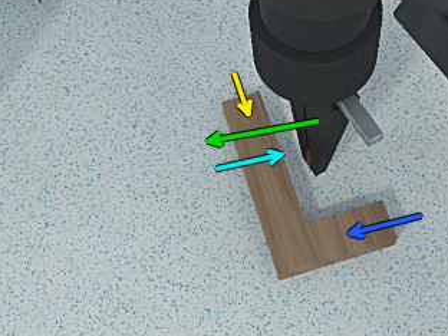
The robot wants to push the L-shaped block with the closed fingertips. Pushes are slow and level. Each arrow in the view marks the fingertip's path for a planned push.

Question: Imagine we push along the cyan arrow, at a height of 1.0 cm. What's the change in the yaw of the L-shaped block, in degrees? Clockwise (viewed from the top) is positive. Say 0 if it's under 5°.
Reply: 22

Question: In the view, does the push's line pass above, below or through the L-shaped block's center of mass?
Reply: Above it

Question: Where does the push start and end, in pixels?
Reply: From (217, 168) to (281, 154)
